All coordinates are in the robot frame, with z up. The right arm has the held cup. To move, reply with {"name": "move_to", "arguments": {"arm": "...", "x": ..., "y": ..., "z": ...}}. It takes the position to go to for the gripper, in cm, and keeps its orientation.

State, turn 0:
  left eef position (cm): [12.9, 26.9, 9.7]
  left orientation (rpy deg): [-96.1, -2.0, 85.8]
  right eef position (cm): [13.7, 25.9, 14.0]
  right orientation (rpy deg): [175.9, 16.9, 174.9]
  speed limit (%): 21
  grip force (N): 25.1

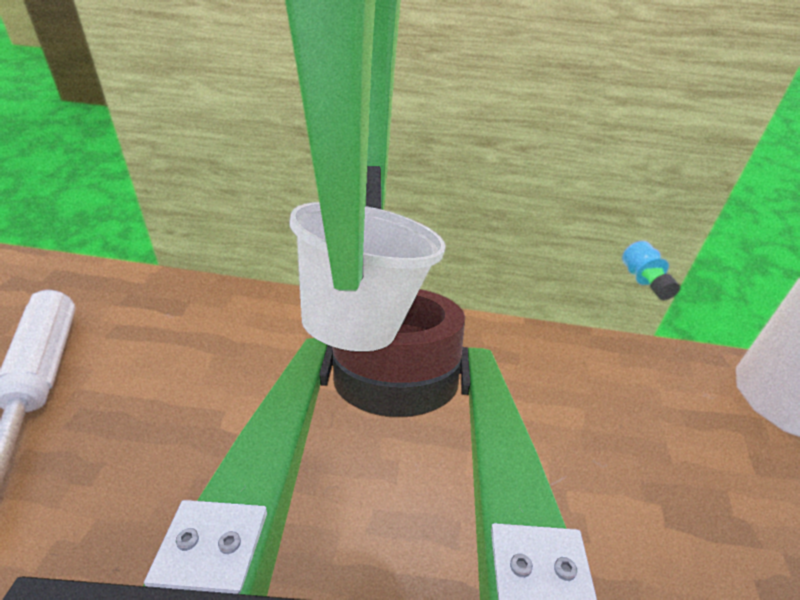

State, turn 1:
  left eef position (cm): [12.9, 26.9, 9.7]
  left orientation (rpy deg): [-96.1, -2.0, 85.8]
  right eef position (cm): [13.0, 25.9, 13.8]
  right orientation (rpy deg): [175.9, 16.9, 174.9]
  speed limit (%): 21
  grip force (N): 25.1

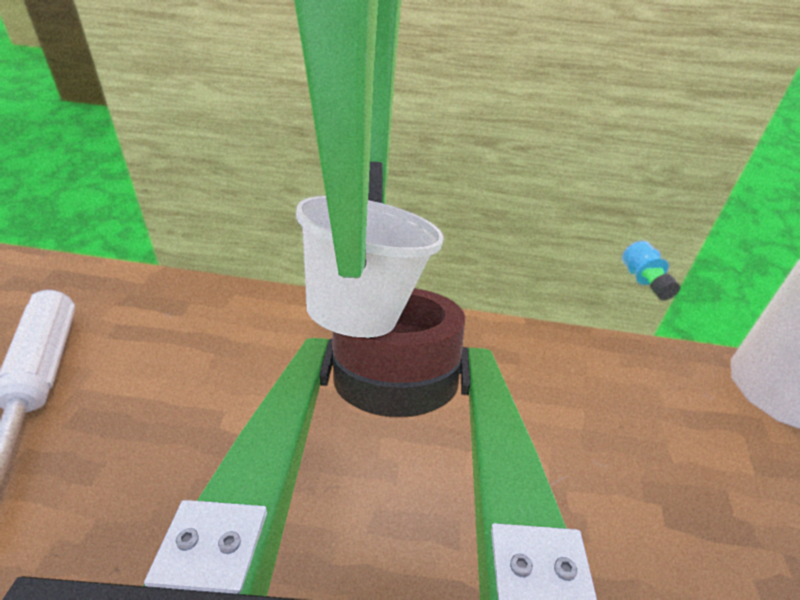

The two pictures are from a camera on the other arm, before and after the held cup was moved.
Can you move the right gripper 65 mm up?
{"name": "move_to", "arguments": {"arm": "right", "x": 13.0, "y": 25.9, "z": 20.3}}
